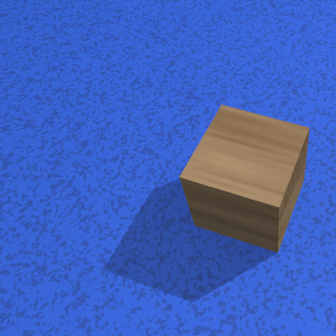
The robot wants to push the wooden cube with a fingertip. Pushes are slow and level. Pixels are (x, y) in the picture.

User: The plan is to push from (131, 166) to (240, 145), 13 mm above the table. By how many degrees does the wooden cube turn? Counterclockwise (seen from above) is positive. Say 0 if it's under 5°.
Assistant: -37
